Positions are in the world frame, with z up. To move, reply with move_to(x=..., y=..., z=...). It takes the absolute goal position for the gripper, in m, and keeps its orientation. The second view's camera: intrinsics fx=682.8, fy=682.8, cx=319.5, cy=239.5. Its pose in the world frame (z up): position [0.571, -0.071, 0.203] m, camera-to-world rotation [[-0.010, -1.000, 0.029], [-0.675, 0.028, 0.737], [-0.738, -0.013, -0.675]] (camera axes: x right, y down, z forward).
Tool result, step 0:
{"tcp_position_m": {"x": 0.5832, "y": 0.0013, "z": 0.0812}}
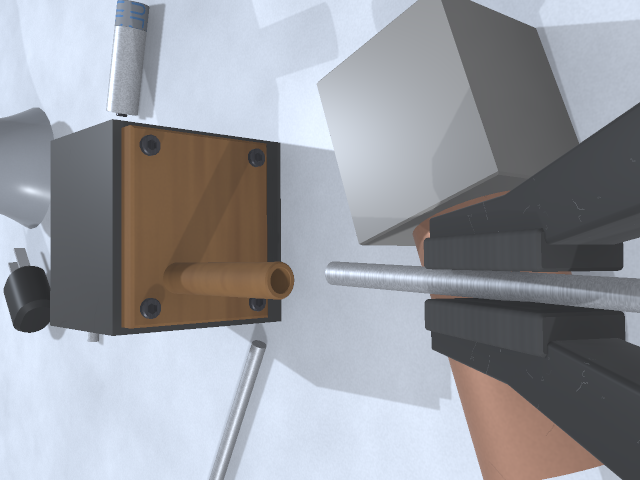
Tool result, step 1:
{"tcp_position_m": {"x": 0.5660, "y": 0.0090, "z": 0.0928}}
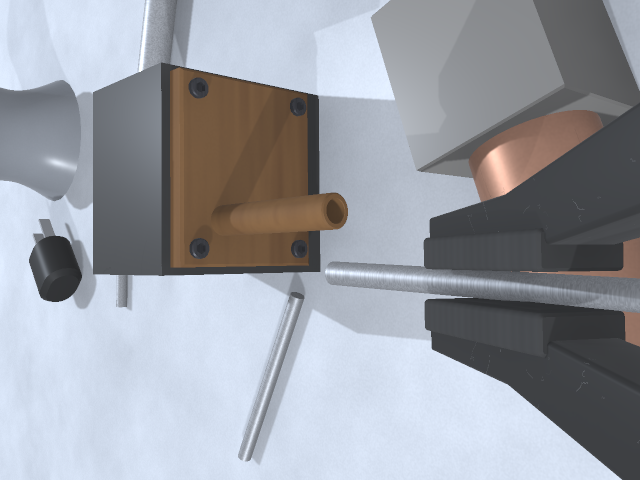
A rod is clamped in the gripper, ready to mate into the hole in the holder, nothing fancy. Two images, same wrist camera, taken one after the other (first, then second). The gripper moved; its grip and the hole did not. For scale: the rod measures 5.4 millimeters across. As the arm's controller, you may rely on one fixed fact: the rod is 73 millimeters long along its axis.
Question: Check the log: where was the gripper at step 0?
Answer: {"x": 0.5832, "y": 0.0013, "z": 0.0812}
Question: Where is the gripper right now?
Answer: {"x": 0.5660, "y": 0.0090, "z": 0.0928}
